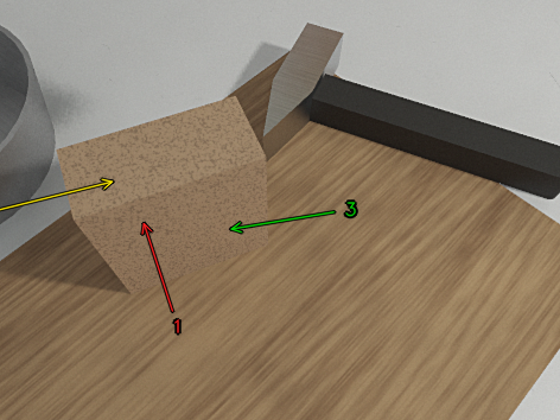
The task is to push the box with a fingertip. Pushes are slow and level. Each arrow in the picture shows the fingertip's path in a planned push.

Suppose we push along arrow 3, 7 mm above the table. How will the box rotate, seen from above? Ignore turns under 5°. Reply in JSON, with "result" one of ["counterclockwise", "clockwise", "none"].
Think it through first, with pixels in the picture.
The push goes from [334, 212] to [231, 229].
In the picture, it goes mostly left.
The center of mass is at [178, 204]. Projected to the push's height, it's at [189, 236].
The push's line passes through the center of mass.
Pushing left, through the center of mass, slides it with almost no turn.
Answer: {"result": "none"}
